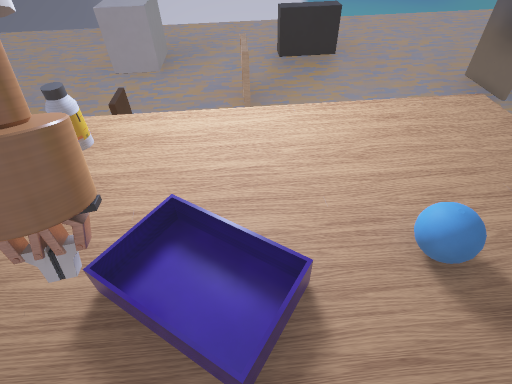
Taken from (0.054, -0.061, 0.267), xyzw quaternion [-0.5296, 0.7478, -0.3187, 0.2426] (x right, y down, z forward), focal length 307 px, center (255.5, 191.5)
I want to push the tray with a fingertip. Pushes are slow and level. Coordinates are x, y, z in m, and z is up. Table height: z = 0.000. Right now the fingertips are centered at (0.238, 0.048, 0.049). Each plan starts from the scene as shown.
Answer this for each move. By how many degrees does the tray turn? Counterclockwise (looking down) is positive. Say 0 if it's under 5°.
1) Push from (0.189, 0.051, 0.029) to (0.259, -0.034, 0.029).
-38
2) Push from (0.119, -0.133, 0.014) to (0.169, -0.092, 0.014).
0
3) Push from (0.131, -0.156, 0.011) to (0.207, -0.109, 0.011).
17
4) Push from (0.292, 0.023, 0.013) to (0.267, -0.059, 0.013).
-30
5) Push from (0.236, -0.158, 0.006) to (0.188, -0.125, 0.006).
-21
